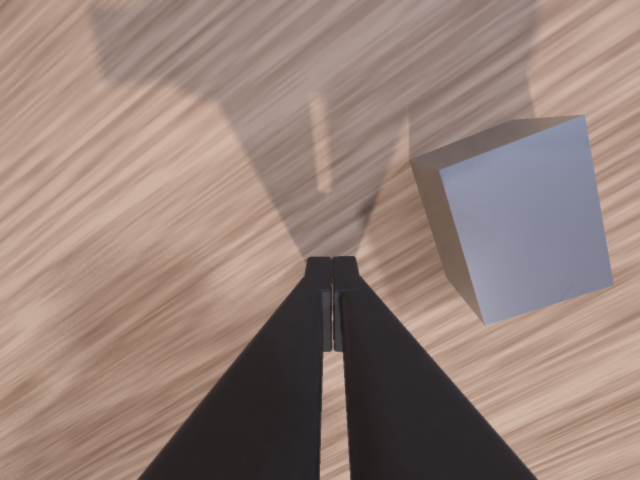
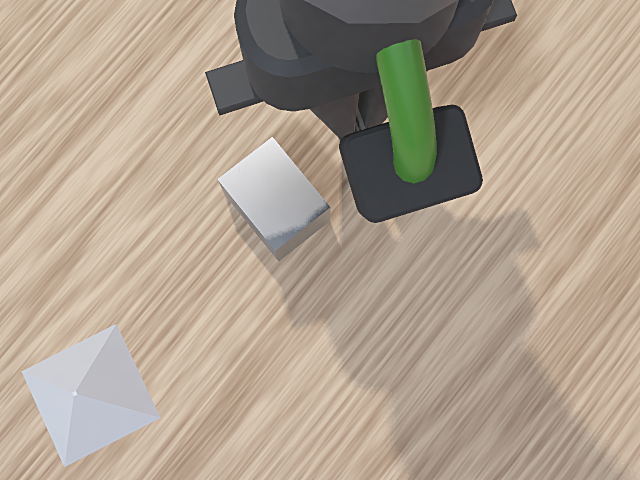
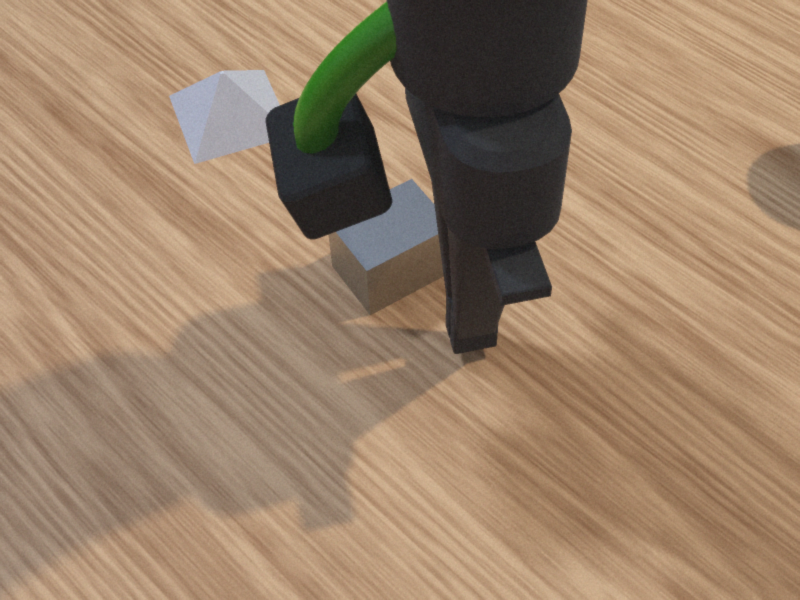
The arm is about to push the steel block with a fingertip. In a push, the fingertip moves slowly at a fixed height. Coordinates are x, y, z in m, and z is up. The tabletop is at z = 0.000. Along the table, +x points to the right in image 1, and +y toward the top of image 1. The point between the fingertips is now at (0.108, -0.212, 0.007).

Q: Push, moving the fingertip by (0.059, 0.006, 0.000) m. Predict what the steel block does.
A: It slides, and turns counterclockwise by about 55° (seen from above).
